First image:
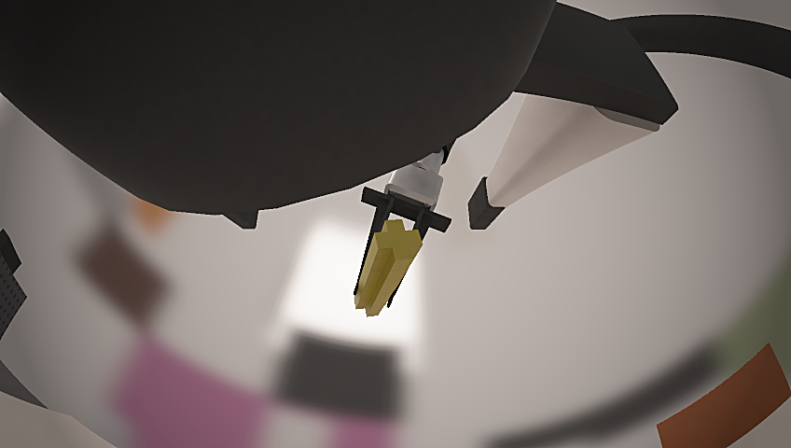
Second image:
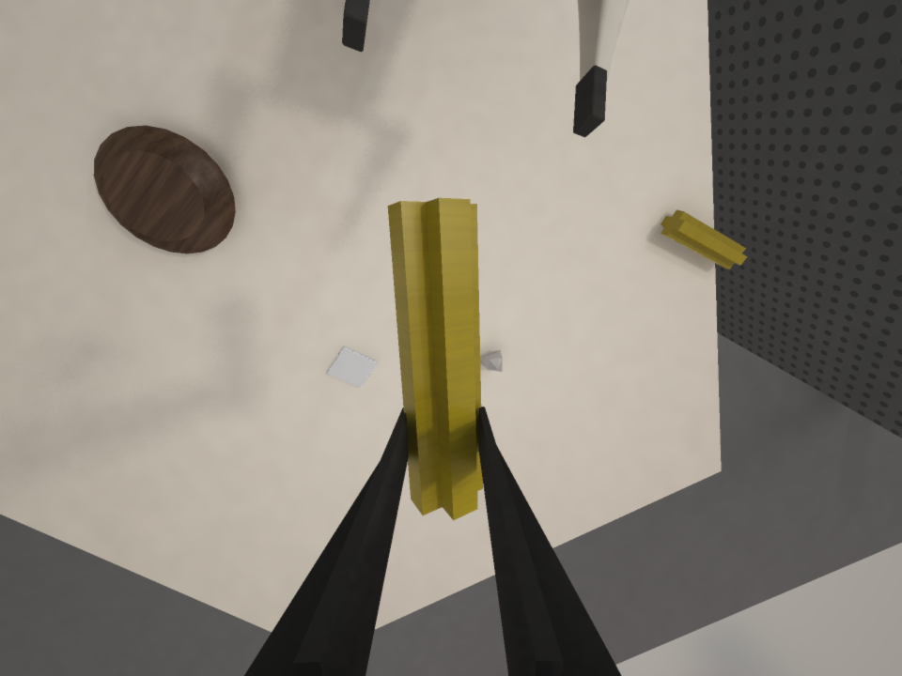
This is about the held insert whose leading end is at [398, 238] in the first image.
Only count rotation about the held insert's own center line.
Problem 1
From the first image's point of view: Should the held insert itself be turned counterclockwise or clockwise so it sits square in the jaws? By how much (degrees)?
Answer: 31 degrees clockwise
